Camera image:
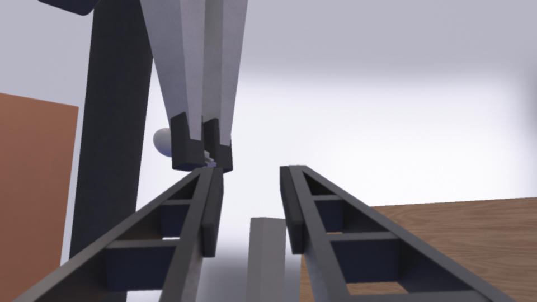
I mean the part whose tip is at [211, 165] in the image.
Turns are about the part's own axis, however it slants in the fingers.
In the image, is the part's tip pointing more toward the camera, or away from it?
toward
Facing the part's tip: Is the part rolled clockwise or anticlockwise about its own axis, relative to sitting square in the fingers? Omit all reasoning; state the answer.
anticlockwise
